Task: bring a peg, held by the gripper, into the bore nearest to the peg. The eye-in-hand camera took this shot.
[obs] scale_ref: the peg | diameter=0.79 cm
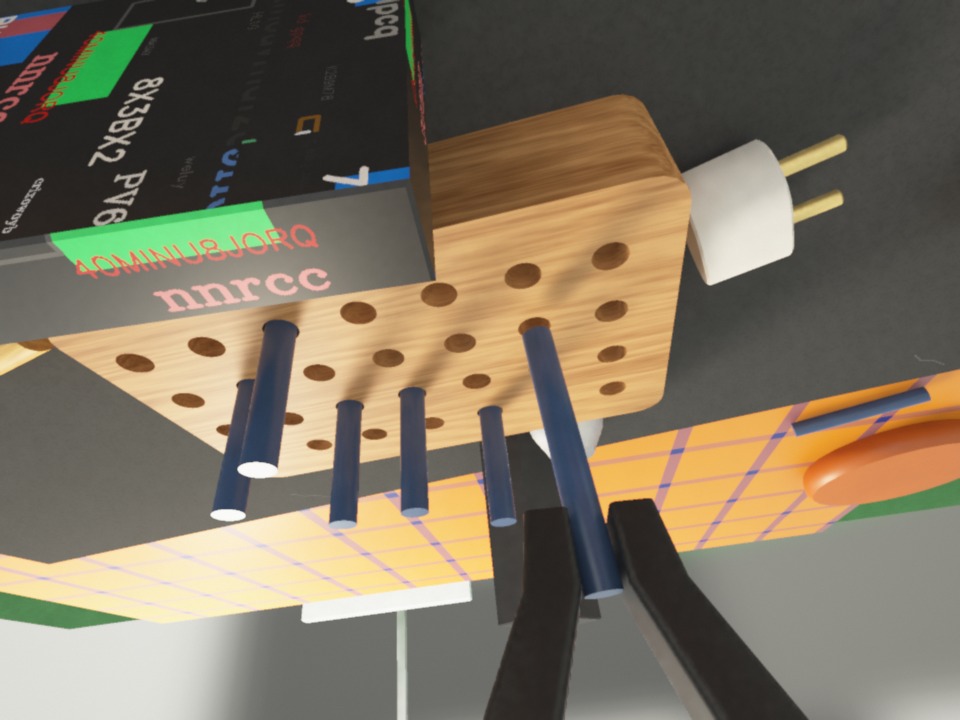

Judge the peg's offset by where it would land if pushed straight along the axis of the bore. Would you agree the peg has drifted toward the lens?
Yes
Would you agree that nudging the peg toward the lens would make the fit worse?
Yes
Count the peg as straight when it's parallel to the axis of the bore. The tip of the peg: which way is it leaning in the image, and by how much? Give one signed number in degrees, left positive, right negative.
3°
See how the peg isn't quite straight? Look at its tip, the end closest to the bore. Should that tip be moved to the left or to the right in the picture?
Right
